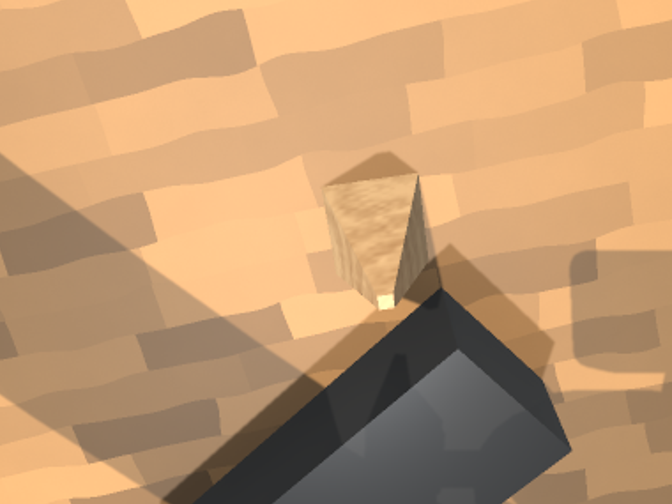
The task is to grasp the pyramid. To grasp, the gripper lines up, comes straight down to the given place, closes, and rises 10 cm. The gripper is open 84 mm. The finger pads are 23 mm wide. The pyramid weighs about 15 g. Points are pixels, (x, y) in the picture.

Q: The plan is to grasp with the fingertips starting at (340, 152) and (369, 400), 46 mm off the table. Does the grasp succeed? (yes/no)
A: yes
